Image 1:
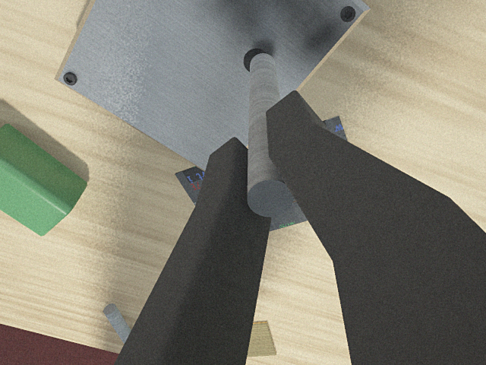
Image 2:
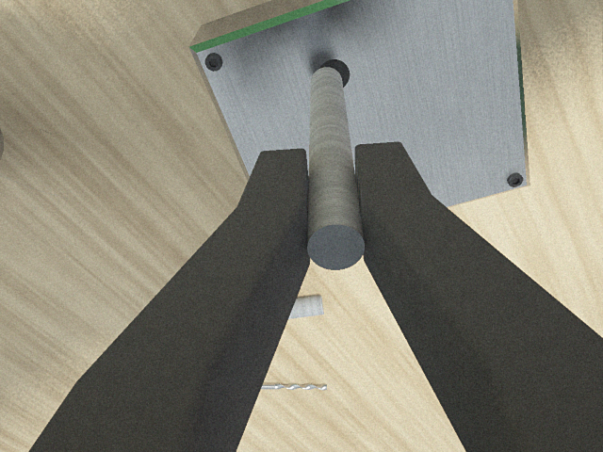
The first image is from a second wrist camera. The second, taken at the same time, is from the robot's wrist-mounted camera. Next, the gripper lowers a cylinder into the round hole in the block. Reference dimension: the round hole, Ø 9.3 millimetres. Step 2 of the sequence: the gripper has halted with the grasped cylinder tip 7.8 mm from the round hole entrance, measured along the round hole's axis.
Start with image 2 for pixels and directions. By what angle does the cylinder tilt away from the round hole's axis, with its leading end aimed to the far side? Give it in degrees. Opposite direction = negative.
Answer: 1
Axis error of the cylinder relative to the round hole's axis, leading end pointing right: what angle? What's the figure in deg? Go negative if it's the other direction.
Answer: 3
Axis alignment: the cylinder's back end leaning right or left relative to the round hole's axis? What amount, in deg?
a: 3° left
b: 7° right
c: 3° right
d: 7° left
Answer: a
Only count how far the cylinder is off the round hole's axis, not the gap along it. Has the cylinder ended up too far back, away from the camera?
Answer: No
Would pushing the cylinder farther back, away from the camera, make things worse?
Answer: No
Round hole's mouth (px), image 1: [256, 61]
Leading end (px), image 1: [262, 66]
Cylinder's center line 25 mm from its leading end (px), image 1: [264, 95]
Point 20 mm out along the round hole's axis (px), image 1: [254, 83]
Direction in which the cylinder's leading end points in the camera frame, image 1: [0.02, -0.57, 0.82]
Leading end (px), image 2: [326, 83]
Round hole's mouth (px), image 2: [333, 75]
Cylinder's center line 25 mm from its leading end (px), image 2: [328, 118]
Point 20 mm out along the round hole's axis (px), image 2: [339, 101]
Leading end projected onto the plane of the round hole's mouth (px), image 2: [324, 73]
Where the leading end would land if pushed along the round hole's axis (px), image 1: [263, 58]
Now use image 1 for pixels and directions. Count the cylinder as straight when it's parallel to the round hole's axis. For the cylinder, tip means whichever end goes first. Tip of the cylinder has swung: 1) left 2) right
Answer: 1
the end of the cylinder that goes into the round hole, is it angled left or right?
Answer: left
